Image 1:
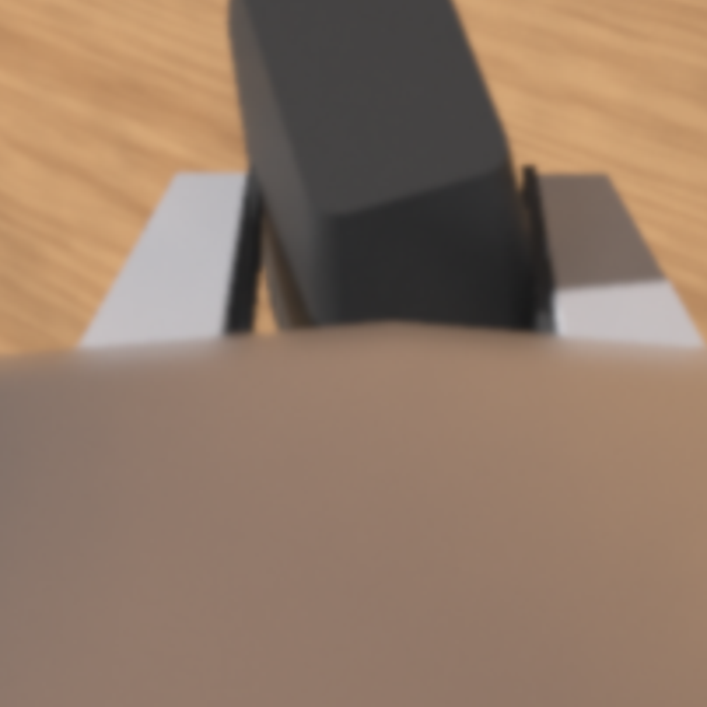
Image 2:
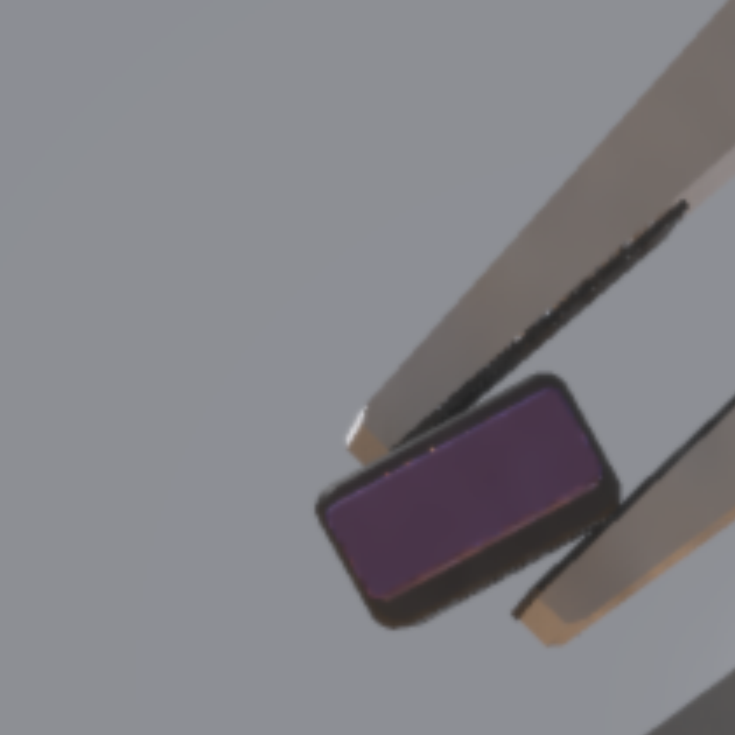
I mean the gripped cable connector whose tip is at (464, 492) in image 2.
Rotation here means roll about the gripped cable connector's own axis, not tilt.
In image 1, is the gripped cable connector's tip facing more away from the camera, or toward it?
Away
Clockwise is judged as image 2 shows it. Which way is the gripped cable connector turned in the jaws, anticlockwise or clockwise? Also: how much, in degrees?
Clockwise, 17 degrees
